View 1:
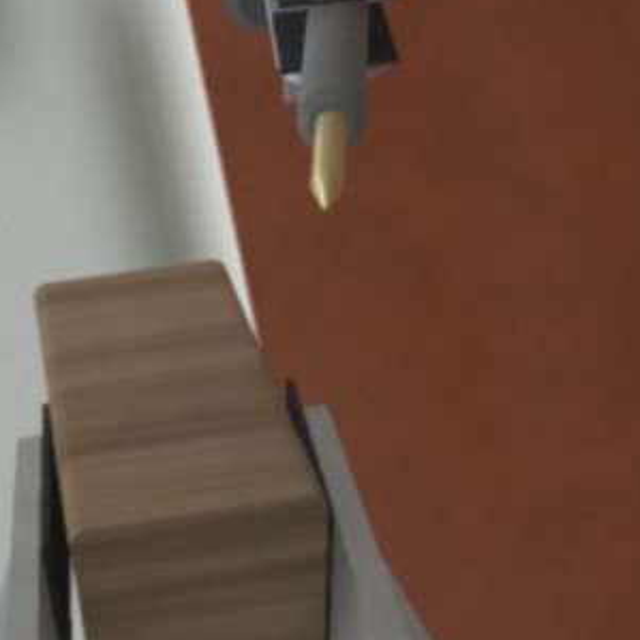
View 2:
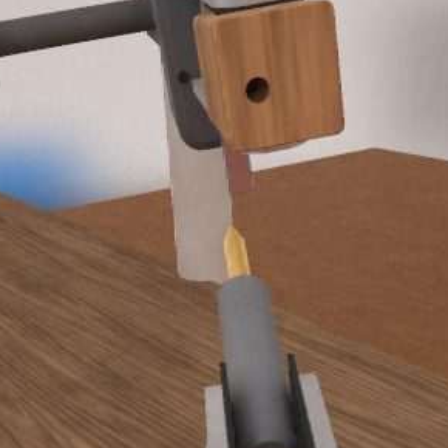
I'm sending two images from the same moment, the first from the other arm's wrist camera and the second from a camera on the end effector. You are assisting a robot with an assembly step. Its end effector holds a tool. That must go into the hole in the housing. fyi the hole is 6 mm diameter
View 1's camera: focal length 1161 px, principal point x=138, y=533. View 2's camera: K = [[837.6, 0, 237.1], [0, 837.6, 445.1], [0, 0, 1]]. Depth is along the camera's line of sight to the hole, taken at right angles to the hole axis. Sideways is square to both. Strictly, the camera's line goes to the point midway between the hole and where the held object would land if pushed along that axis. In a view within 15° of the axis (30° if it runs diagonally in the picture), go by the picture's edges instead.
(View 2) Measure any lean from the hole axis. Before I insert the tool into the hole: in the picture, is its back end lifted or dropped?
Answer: Dropped

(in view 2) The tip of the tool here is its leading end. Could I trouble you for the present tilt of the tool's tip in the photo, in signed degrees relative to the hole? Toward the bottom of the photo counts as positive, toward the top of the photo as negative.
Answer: -17.1°

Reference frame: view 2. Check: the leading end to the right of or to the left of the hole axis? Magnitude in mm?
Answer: 7 mm left

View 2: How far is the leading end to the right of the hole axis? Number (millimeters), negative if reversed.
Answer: -7

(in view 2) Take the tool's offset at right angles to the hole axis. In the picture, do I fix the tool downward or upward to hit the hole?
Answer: Fix it upward in the picture.

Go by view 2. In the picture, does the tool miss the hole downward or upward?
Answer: It misses downward in the picture.

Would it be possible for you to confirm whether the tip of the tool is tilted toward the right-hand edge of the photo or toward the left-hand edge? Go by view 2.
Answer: It is tilted toward the right-hand edge.

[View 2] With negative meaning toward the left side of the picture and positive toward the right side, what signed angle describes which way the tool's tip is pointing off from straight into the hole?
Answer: +1.8°
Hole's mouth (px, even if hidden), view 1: x=142, y=316
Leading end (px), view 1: x=326, y=209
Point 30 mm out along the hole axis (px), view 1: x=119, y=235
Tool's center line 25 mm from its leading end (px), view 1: x=330, y=135
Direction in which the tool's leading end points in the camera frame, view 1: [-0.14, 0.70, -0.70]
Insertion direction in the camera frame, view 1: [0.14, 0.63, -0.77]
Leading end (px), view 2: x=231, y=227
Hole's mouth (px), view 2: x=257, y=90
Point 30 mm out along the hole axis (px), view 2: x=278, y=103
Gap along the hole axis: 4 mm
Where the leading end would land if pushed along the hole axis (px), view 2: x=229, y=223
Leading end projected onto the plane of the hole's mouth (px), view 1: x=332, y=218
